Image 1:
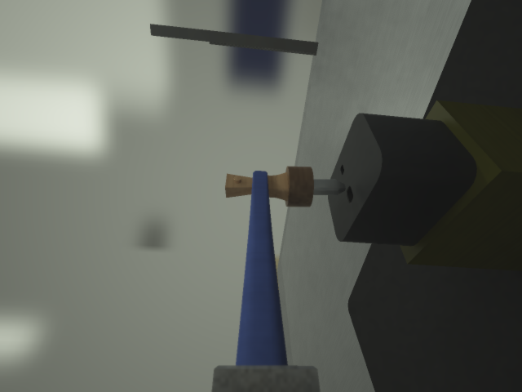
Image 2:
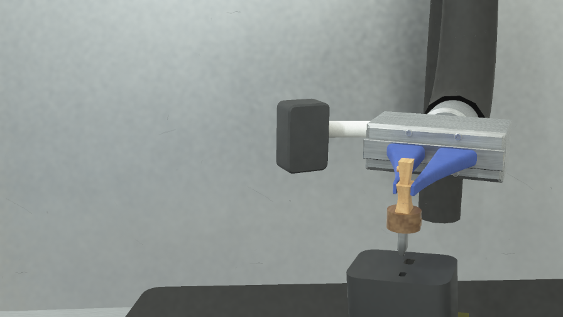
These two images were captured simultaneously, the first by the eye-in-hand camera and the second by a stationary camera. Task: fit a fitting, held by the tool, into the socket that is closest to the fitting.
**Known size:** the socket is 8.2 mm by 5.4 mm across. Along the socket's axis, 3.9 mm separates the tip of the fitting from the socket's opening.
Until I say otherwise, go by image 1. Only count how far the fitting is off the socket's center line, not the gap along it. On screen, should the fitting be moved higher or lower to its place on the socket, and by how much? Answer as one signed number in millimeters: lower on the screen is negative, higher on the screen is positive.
-3.4 mm
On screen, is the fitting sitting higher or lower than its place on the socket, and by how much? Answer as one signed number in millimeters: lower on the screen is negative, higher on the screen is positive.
+3.4 mm
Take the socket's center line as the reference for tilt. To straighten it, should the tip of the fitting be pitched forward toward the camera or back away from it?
The tip should be pitched back away from the camera.
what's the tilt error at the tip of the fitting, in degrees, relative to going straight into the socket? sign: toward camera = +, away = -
+2°
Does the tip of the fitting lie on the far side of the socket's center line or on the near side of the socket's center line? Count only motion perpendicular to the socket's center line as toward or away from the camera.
Near side
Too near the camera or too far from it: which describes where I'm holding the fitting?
Too near the camera.
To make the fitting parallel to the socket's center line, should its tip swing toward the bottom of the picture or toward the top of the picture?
Down
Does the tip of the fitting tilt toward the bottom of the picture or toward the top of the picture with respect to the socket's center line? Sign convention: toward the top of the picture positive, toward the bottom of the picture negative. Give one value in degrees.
4
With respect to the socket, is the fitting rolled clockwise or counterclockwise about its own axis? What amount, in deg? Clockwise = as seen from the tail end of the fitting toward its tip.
Can't tell exactly from this view: probably between 10° clockwise and 18° counterclockwise. I'd look again from closer, or from another side.
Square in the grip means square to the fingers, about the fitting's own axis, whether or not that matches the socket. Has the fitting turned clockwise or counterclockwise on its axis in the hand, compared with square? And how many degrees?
Can't tell exactly from this view: somewhere between 20° clockwise and 8° counterclockwise. A closer look or another angle would help.
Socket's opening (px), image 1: (349, 194)
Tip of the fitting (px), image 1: (344, 187)
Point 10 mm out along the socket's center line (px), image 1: (330, 193)
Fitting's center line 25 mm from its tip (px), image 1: (293, 186)
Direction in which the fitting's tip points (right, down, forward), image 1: [1.00, 0.01, 0.02]
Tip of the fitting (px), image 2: (402, 255)
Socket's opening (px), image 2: (409, 261)
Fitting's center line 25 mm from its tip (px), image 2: (403, 215)
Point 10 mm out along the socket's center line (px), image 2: (408, 245)
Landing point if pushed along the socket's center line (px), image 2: (402, 261)
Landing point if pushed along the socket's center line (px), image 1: (352, 188)
